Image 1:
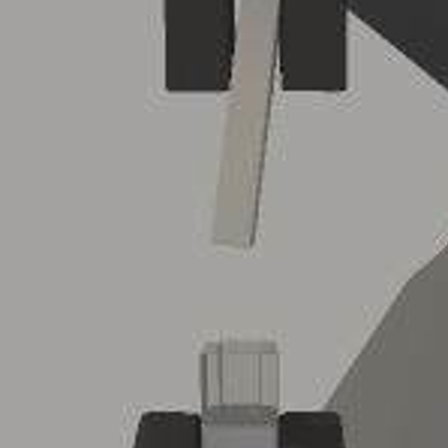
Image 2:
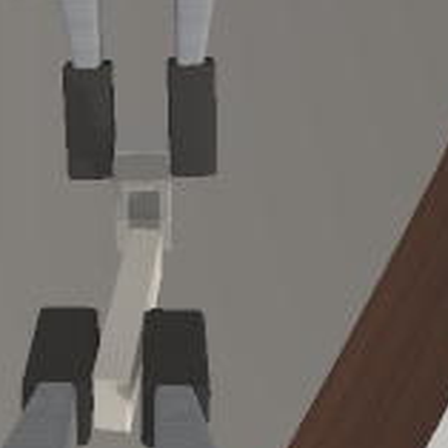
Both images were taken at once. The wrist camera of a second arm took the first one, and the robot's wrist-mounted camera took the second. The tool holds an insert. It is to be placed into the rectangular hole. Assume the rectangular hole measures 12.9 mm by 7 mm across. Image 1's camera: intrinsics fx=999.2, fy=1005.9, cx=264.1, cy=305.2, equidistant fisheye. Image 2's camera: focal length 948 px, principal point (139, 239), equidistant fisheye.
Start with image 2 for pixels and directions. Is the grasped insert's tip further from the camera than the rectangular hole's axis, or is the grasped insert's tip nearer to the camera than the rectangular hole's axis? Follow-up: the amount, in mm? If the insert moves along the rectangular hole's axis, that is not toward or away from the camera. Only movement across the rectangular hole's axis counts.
nearer, 2.8 mm
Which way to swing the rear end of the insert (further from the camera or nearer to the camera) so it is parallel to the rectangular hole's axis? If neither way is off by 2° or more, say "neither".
neither
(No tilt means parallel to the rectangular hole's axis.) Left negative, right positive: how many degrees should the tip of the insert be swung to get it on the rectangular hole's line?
-7.2°
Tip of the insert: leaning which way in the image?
Right
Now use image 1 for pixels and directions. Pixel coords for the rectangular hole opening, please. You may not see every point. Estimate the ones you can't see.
(240, 347)
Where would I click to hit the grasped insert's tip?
(233, 245)
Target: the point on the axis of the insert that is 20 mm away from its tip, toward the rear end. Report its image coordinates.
(247, 128)
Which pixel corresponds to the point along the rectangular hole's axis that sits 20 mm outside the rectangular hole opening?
(239, 231)
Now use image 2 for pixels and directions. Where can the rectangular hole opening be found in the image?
(142, 216)
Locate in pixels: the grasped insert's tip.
(145, 252)
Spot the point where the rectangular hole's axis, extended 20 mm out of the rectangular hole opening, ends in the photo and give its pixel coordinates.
(141, 270)
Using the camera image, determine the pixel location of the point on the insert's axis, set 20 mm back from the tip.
(131, 314)
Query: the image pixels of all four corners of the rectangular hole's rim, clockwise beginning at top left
(125, 192), (157, 191), (158, 239), (128, 240)
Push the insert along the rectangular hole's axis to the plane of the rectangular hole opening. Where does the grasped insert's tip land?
(146, 206)
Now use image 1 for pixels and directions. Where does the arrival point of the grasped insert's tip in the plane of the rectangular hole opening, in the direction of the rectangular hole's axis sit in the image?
(233, 348)
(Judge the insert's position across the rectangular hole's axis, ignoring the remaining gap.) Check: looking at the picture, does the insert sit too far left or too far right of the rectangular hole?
Too far left
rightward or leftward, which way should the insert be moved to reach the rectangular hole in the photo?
rightward
